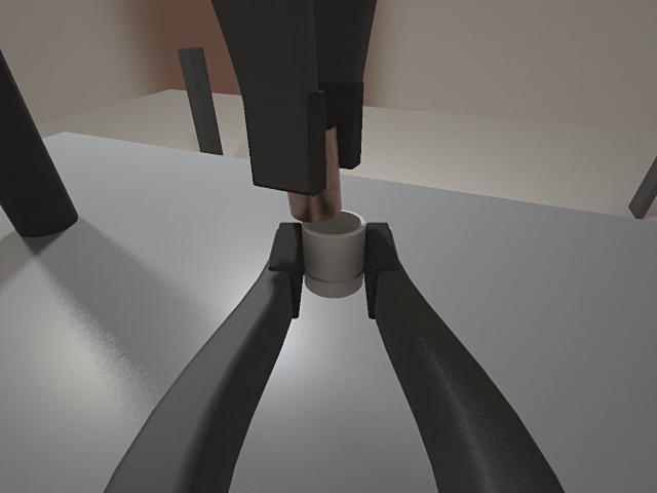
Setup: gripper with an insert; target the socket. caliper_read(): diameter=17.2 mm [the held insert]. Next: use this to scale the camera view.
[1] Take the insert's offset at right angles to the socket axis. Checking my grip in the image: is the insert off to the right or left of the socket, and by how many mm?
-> Left, 5.8 mm
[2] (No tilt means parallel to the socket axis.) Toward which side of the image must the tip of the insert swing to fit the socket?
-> Left
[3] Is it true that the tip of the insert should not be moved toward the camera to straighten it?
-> No
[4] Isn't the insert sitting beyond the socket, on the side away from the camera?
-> Yes
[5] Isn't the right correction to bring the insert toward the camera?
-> Yes
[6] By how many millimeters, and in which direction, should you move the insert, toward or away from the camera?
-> 2.8 mm toward the camera
